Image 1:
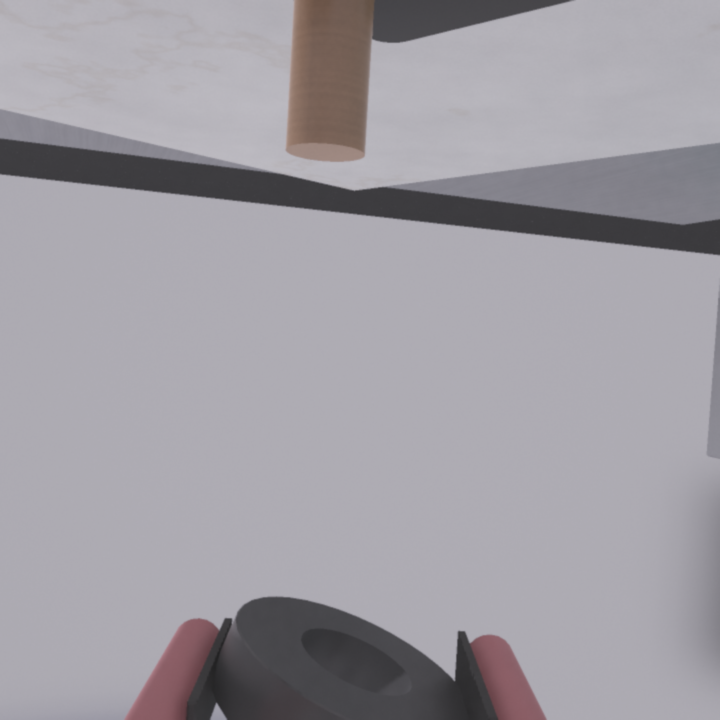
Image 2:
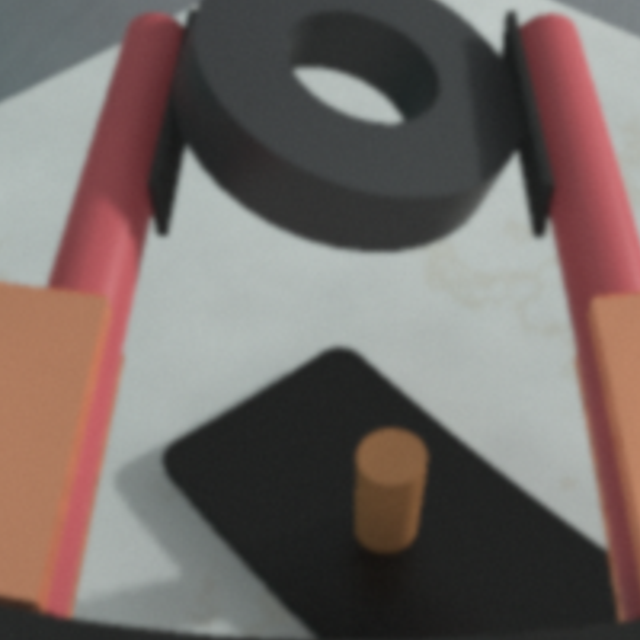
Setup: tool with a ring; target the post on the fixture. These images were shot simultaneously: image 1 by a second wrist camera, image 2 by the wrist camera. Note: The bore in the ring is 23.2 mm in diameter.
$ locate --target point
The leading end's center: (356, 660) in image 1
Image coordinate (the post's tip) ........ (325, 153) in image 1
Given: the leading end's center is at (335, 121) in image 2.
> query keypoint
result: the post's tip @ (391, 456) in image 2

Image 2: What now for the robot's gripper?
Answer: Tilt the ring's rear end 20 degrees left, pivoting on its leading end. Move the ring 11.5 mm right and 7.1 mm toward the camera. Then push it straight on.
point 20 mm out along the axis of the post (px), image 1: (318, 264)
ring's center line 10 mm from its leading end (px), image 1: (336, 707)
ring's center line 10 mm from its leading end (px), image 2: (358, 75)
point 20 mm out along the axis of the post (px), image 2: (395, 412)
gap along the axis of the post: 95.1 mm
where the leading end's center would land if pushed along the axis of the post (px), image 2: (337, 427)
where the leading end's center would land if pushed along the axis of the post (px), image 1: (386, 165)
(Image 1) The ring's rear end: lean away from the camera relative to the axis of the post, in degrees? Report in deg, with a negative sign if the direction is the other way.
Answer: 0
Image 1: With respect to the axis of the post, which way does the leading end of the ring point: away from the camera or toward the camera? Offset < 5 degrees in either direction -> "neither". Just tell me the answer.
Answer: neither
